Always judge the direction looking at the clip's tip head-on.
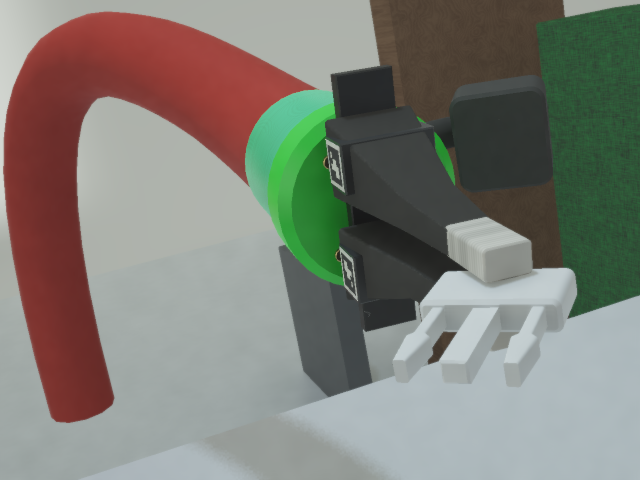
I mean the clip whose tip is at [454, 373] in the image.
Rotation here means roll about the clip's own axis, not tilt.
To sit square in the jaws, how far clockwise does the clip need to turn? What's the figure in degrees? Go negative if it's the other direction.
4.6
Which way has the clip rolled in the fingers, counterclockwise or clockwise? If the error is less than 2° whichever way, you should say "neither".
Counterclockwise
